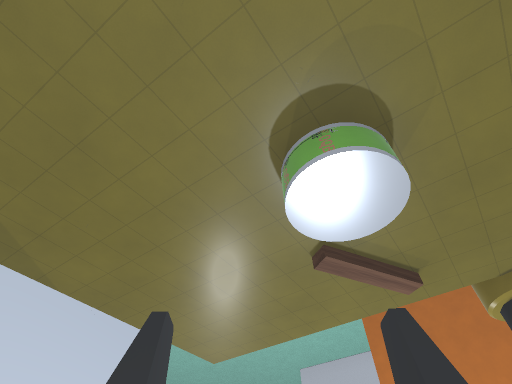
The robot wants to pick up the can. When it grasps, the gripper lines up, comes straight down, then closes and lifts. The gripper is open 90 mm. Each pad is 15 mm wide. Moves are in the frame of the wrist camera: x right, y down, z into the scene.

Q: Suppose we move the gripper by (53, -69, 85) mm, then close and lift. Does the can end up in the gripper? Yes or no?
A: Yes

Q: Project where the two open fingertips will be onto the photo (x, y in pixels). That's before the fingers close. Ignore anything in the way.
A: (280, 169) and (408, 168)
